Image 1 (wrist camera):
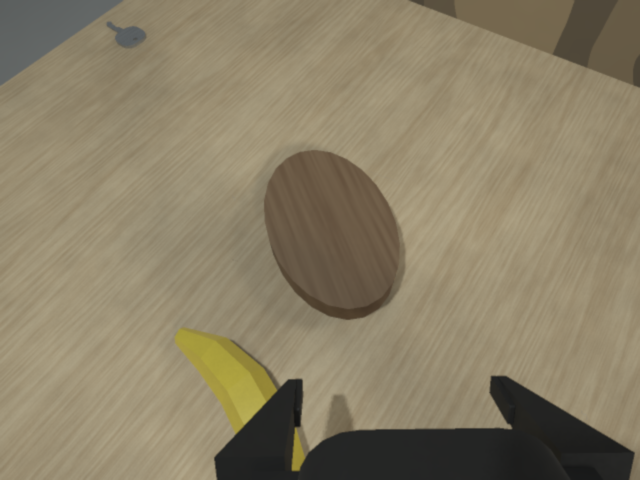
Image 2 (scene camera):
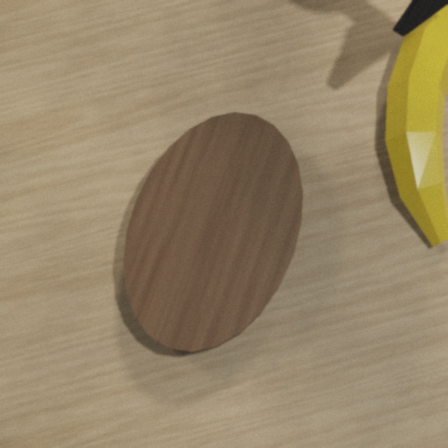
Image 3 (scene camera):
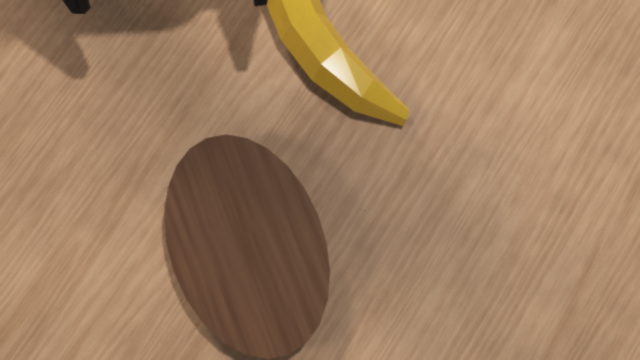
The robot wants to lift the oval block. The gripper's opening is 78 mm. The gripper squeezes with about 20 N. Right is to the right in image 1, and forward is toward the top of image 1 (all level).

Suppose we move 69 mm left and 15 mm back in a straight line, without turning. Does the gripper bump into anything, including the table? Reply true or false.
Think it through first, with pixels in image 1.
Path of the gripper's tip: (395, 385) to (227, 424)
Height above the table: 66 mm to 66 mm
Nothing is in the way.
Answer: false
